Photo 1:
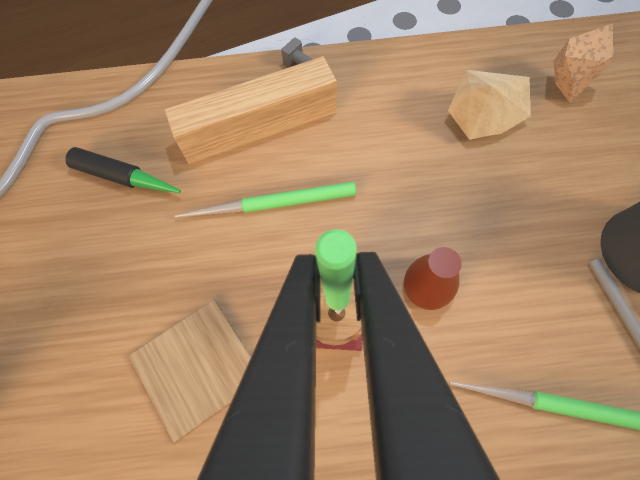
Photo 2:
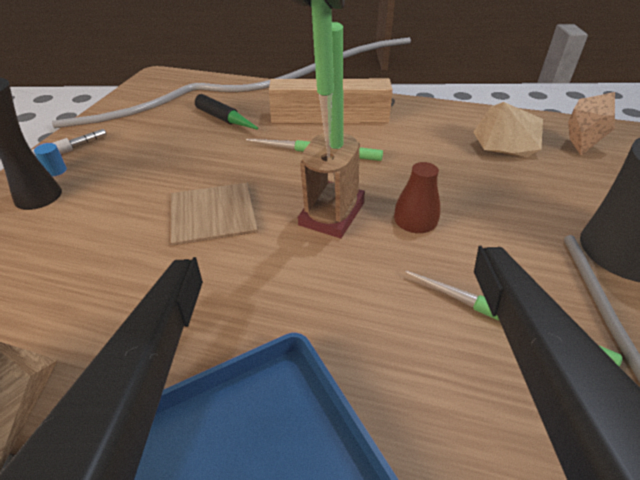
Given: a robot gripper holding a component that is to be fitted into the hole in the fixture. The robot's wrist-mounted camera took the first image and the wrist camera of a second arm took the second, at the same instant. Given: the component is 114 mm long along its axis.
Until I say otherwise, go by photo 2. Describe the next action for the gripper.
Move the component 0.6 mm left. Then slide it straight in.
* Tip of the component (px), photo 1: x=338, y=312
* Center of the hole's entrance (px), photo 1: x=336, y=312
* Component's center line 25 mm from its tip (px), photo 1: x=337, y=305
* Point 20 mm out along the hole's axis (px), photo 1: x=336, y=306
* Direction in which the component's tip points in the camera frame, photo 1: [0.04, 0.28, 0.96]
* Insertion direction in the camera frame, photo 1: [0.03, 0.28, 0.96]
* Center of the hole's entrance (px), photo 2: x=327, y=157
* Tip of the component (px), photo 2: x=328, y=157
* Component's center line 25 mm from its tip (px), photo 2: x=326, y=120
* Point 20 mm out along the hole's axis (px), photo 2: x=326, y=128
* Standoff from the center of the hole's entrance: 0.2 mm
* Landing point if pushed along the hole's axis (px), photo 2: x=328, y=157
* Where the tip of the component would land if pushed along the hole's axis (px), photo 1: x=338, y=312
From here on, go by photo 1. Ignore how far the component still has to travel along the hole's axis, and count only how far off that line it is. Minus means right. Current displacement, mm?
-0.7 mm
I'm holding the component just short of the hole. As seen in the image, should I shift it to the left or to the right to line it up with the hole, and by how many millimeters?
To the left, 0.7 mm
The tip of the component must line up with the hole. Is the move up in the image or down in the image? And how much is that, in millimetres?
0.0 mm
